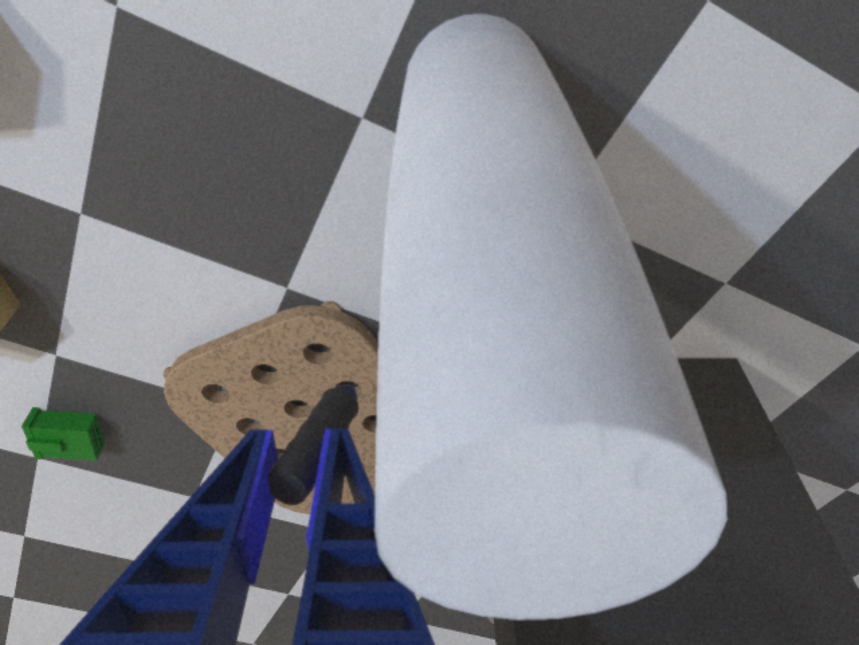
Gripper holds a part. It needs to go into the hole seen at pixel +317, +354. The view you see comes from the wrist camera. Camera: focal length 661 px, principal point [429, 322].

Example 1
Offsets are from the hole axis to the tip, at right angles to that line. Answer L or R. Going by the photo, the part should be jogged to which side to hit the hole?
L
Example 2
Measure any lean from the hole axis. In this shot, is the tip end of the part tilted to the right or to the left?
It's tilted to the right.
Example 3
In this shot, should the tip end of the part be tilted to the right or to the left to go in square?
It should be tilted to the left.
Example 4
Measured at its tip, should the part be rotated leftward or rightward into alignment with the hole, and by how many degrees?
Leftward, 17°
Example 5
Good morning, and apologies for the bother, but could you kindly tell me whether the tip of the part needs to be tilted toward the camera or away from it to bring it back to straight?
Toward
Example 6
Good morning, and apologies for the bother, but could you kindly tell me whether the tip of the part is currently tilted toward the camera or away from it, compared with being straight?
Away
